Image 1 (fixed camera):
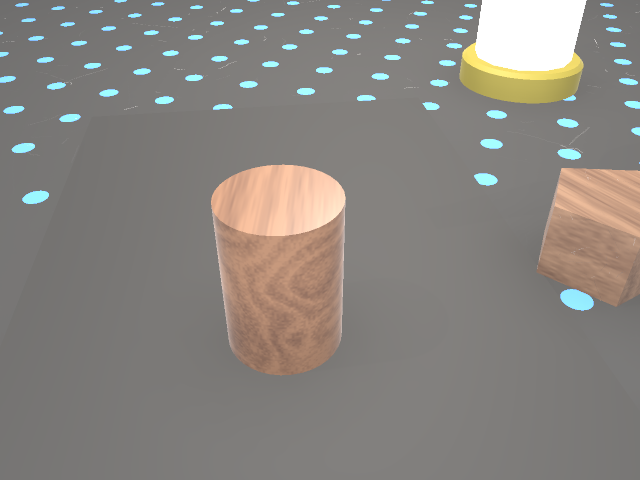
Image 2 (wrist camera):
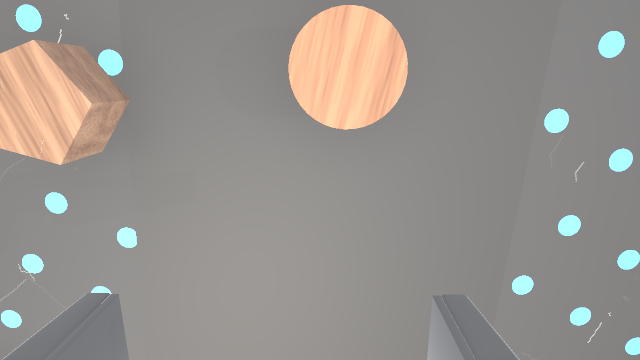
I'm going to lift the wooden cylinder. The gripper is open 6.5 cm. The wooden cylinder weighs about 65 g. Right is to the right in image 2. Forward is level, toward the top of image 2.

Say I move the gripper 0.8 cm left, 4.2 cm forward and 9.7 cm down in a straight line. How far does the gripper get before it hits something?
About 9.0 cm
